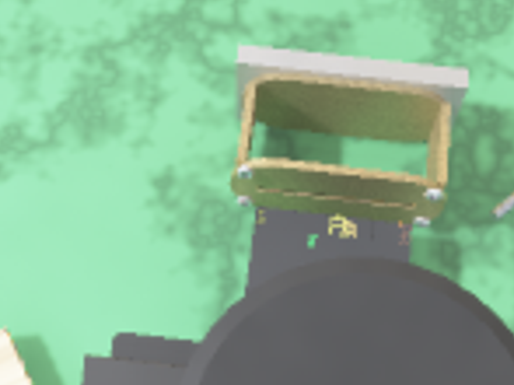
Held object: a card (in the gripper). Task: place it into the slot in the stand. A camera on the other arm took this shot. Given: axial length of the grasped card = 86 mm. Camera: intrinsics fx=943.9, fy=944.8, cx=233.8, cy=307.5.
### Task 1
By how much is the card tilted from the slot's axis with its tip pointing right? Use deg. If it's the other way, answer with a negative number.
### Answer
0.0
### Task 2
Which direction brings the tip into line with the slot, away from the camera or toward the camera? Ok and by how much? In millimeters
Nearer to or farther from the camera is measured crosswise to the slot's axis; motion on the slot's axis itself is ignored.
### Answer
Hard to tell from this view: somewhere between 8.0 mm toward and 3.0 mm away. I'd look again from closer, or from another side.
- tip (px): [333, 215]
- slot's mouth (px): [335, 197]
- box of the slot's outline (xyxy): [260, 188, 412, 207]
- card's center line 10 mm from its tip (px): [331, 241]
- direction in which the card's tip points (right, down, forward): [0.13, -0.92, 0.36]
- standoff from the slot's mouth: 6.9 mm
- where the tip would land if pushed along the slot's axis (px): [335, 197]
